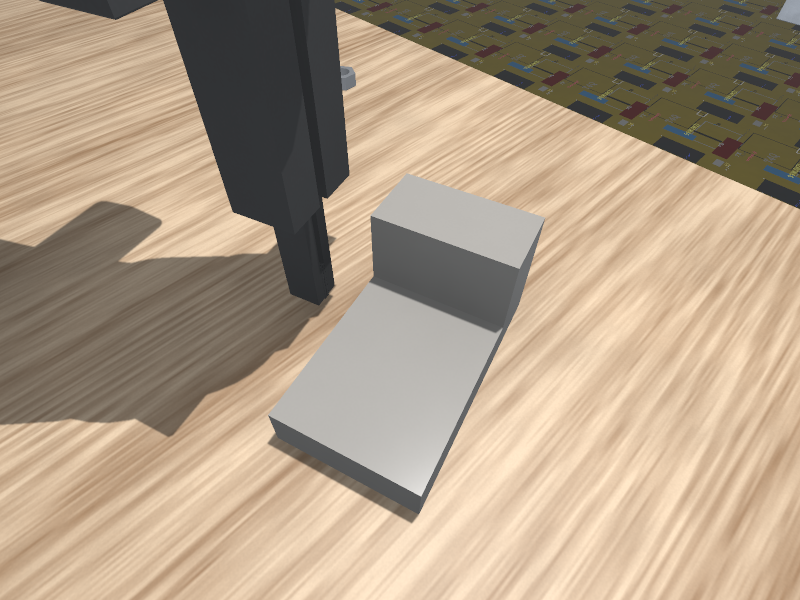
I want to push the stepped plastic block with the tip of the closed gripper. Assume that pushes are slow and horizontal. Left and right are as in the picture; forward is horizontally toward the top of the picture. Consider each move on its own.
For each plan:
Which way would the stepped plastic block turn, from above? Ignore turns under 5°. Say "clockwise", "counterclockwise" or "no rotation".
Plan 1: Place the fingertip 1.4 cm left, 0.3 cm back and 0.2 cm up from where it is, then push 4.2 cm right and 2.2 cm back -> counterclockwise
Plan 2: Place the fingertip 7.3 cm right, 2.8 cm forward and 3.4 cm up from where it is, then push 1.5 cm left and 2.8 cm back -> no rotation
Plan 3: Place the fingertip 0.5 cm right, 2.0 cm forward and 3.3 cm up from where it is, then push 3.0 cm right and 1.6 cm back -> clockwise
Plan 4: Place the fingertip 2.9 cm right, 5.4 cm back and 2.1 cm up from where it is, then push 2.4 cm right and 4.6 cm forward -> no rotation
